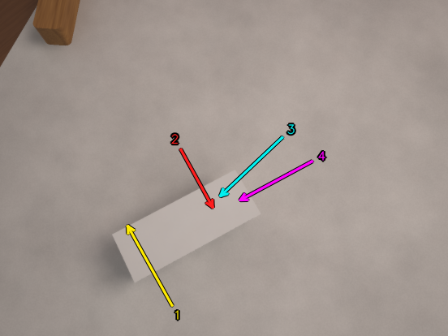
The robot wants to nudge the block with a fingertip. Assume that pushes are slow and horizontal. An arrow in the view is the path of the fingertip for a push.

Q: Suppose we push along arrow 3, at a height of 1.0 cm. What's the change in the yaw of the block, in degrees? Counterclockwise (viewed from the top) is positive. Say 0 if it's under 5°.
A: 0
